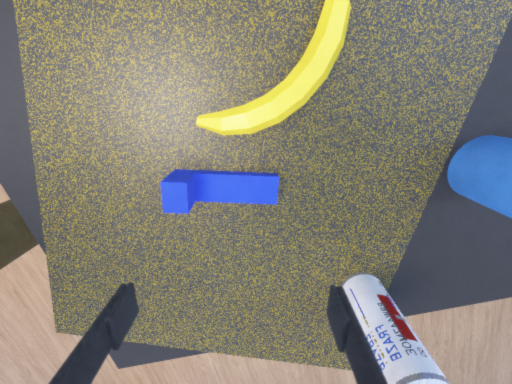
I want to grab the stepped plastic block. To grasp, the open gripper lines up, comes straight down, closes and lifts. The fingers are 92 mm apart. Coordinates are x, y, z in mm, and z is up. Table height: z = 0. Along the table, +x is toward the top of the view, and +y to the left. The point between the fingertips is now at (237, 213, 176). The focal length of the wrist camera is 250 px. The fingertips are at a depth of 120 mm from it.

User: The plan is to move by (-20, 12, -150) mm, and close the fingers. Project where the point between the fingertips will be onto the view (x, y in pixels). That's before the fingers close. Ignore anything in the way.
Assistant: (234, 208)

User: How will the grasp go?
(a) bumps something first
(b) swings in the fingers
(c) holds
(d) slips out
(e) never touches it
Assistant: a

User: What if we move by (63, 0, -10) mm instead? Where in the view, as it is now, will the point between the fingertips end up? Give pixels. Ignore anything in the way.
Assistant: (230, 165)

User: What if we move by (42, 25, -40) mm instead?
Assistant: (193, 188)

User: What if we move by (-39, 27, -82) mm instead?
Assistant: (211, 262)

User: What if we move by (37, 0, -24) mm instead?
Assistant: (234, 208)

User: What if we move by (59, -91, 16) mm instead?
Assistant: (492, 195)

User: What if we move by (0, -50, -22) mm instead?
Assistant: (324, 268)

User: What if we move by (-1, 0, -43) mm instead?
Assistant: (238, 250)

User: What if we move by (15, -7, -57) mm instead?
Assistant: (250, 217)
